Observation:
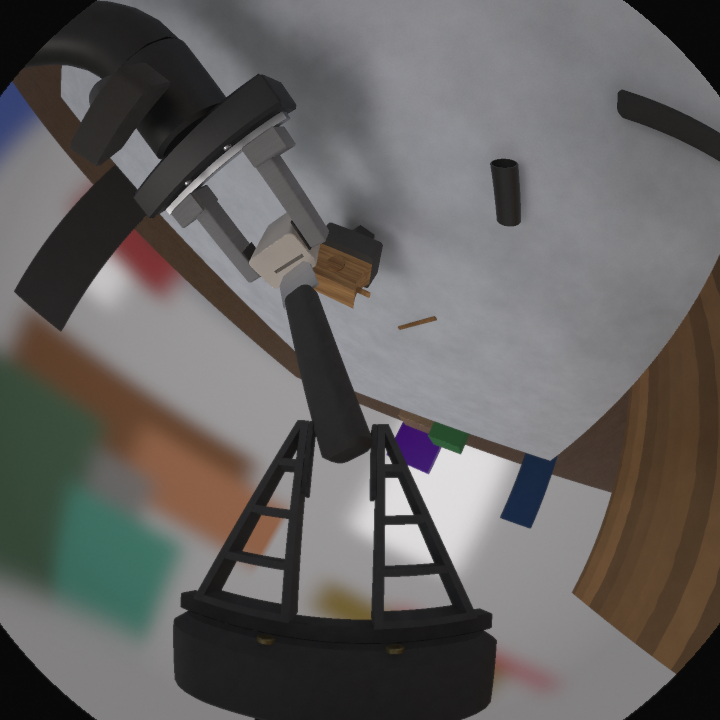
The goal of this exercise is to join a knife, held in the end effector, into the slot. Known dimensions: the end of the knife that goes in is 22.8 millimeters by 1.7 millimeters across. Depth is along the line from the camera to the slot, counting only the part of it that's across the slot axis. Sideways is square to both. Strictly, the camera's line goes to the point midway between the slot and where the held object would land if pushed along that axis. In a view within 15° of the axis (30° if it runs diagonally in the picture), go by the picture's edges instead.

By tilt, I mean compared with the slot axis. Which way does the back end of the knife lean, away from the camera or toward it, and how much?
Toward the camera, 9 degrees.
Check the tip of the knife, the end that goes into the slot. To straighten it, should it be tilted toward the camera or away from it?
Toward the camera
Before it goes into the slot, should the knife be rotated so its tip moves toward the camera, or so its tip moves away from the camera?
It should be rotated so its tip moves toward the camera.
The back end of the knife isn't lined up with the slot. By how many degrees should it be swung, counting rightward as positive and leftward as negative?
-14°
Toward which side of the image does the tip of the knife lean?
Left
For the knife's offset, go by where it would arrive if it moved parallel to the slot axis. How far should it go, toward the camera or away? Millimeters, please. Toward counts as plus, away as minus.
-4.9 mm
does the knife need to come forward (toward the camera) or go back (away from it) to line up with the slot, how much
back, 4.9 mm
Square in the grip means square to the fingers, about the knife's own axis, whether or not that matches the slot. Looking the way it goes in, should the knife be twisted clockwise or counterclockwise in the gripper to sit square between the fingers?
It should be twisted clockwise in the gripper.
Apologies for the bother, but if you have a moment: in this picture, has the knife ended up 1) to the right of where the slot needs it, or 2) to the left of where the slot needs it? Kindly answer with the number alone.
1
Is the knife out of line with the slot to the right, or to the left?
right
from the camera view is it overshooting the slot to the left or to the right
to the right
